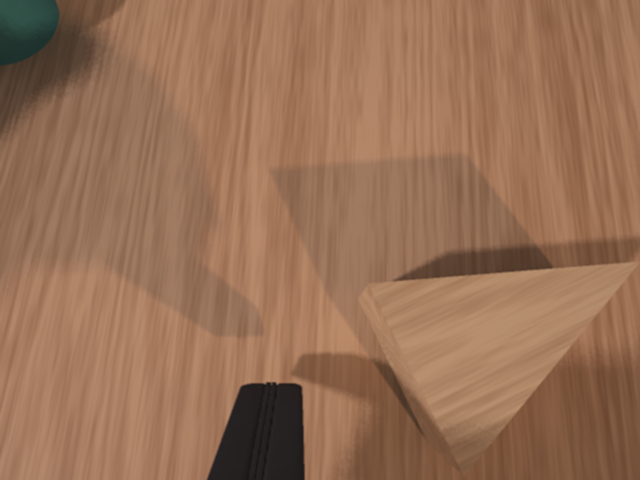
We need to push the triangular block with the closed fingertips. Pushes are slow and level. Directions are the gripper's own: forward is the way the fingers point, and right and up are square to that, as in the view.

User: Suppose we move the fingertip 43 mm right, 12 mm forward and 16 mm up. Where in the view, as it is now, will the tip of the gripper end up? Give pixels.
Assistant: (425, 313)

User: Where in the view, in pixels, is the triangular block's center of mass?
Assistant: (468, 336)

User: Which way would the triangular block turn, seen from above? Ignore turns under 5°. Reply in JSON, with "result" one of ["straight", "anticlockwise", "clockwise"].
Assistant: {"result": "clockwise"}
